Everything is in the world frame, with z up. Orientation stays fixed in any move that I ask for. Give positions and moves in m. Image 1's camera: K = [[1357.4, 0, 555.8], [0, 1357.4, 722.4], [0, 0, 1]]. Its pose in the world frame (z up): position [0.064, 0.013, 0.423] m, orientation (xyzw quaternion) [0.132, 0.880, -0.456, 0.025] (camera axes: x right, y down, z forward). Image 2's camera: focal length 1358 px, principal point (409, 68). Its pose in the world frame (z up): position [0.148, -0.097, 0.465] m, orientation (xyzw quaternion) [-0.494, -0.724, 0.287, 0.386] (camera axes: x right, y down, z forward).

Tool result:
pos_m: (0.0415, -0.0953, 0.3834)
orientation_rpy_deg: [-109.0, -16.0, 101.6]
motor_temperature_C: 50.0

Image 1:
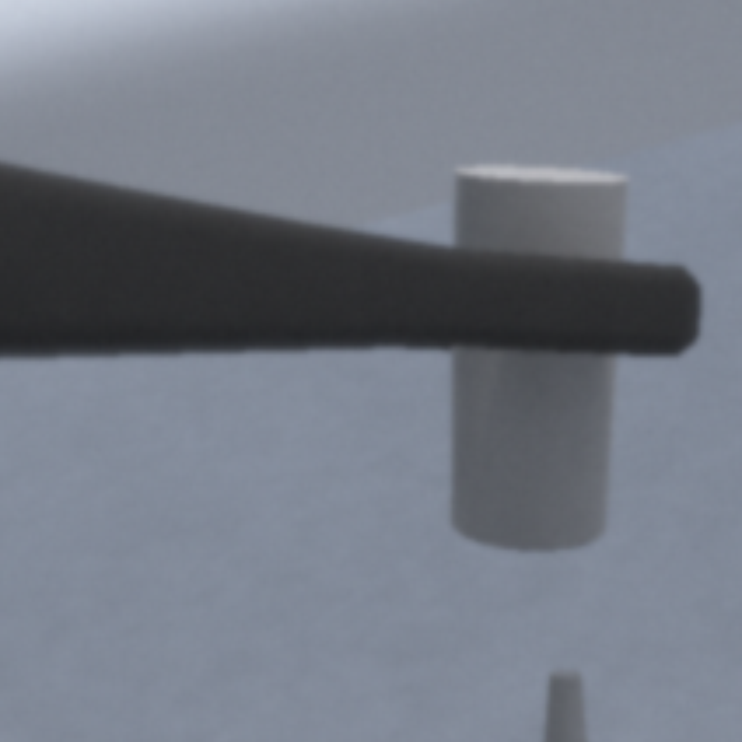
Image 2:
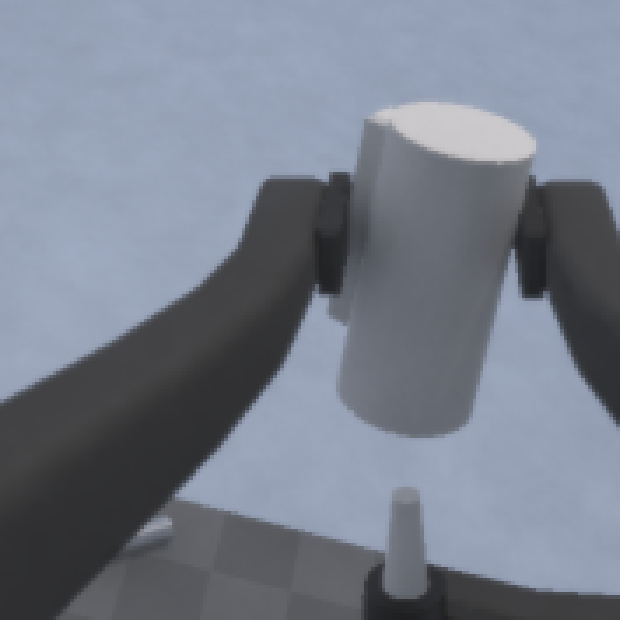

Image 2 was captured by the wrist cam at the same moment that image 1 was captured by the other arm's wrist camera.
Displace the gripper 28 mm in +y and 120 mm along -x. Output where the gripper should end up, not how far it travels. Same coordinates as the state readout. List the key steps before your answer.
Now at (0.0415, -0.0953, 0.3834)
Move by (-0.1200, 0.0280, 0.0000)
x: 0.0415 - 0.1200 = -0.0785
y: -0.0953 + 0.0280 = -0.0673
z: 0.3834 + 0.0000 = 0.3834
Final answer: (-0.0785, -0.0673, 0.3834)
